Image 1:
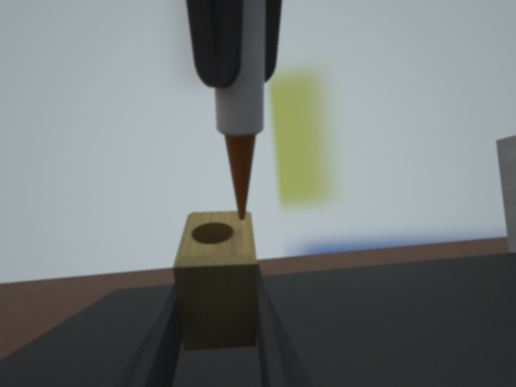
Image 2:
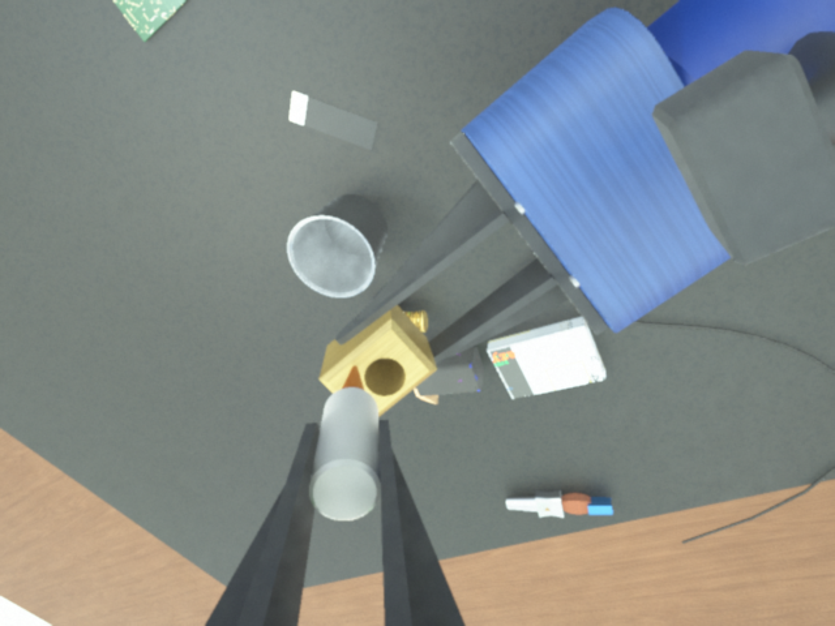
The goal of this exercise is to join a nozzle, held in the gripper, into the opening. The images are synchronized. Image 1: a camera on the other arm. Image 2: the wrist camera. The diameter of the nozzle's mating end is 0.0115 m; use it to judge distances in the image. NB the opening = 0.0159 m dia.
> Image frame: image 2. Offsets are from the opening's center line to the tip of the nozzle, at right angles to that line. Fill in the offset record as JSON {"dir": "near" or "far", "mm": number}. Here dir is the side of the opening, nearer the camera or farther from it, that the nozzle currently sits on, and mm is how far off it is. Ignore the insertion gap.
{"dir": "near", "mm": 4.8}
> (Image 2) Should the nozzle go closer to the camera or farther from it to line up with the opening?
Farther
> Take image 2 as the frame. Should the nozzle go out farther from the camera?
Yes
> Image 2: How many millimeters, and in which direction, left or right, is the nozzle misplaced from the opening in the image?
11.3 mm, left
